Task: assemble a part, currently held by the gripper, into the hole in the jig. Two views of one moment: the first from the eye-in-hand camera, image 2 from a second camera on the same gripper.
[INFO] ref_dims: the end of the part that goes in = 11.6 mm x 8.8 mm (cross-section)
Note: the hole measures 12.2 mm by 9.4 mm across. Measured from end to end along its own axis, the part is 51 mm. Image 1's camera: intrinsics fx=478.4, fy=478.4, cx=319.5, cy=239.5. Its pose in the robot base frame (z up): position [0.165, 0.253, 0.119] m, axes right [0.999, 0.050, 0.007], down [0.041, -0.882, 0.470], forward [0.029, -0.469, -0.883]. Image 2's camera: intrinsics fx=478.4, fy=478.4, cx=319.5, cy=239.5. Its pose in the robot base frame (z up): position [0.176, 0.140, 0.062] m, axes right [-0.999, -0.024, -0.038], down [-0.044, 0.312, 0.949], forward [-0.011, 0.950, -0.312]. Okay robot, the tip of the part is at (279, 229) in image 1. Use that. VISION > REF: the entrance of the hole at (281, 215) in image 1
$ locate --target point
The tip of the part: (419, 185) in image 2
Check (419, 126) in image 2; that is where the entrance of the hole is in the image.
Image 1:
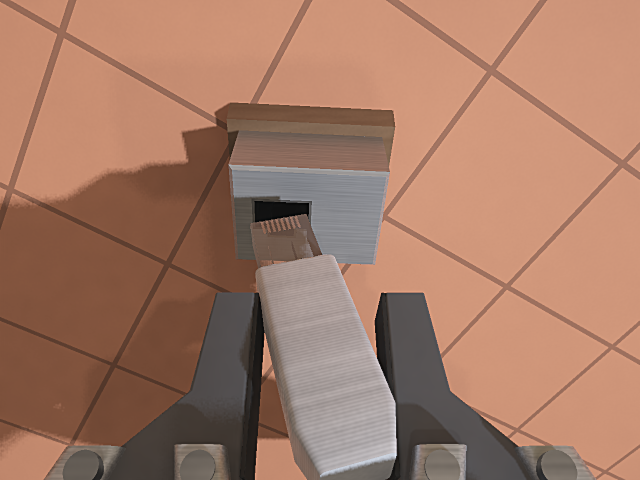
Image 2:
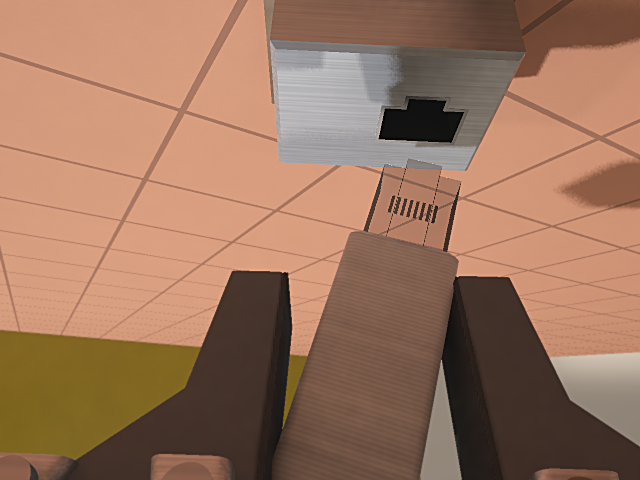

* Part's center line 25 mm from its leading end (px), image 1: (309, 324)
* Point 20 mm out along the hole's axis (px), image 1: (275, 274)
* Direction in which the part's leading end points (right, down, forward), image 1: [-0.27, -0.66, 0.70]
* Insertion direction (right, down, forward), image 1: [0.00, -0.62, 0.79]
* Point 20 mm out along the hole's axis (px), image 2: (428, 235)
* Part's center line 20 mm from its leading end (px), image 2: (390, 295)
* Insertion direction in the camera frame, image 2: [0.03, -0.88, 0.47]
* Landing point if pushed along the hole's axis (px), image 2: (415, 138)
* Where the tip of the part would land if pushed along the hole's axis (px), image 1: (281, 204)

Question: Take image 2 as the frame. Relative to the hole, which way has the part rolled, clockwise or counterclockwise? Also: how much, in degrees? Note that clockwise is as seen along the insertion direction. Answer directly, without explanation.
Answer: 3° counterclockwise

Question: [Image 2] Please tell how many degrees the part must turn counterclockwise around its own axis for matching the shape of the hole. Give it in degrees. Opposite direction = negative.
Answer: -3

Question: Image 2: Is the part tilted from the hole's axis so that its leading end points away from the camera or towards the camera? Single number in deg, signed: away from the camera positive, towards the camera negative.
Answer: 9

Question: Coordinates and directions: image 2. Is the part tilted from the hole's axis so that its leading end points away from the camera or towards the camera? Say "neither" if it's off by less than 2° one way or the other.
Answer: Away

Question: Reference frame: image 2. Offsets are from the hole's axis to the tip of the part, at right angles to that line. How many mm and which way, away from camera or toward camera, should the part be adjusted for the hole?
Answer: 2.8 mm toward the camera.

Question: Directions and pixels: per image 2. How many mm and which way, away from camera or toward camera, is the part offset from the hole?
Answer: 2.8 mm away from the camera.

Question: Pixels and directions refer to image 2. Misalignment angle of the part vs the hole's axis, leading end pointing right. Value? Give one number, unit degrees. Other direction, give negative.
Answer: 14

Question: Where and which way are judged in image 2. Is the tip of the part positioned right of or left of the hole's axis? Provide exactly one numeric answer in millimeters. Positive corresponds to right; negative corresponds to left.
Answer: -0.8

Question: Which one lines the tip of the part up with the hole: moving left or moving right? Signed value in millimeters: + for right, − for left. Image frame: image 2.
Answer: 0.8
